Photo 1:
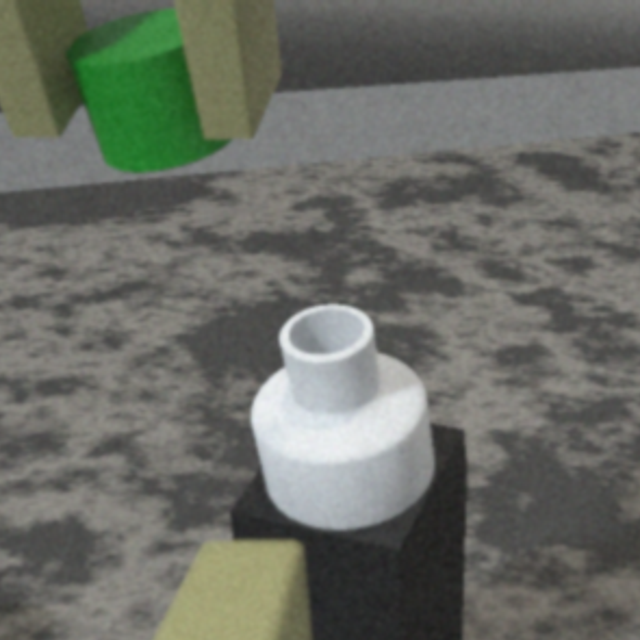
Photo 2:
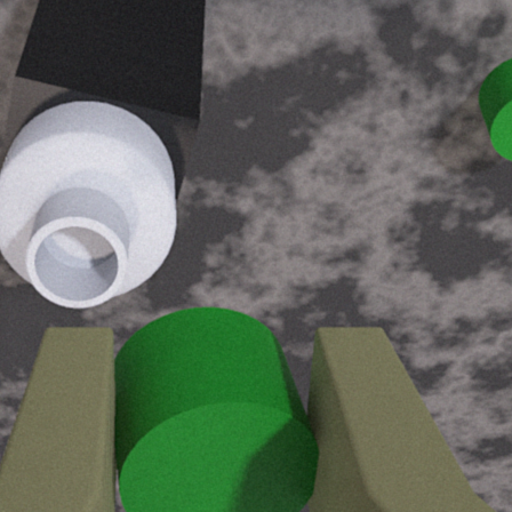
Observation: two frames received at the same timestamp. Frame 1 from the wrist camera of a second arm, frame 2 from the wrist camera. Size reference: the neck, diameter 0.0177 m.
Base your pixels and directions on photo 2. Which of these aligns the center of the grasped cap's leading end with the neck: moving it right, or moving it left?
left

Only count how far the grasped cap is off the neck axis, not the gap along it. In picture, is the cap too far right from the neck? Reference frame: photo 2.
Yes

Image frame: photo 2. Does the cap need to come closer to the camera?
No.

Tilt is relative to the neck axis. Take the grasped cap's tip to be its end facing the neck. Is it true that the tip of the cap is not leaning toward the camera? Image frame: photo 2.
No
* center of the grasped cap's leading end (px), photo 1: [171, 142]
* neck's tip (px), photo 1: [326, 331]
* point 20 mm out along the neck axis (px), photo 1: [310, 242]
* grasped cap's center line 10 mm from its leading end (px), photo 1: [153, 84]
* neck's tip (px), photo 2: [76, 264]
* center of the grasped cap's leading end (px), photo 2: [197, 379]
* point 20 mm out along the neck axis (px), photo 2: [67, 324]
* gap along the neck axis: 42.9 mm
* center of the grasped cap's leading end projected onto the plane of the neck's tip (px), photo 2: [186, 234]
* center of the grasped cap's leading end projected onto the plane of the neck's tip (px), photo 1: [222, 348]

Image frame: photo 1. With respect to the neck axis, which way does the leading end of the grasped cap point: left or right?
right

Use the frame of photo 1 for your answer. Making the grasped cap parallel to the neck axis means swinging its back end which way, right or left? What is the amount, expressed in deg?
4° right
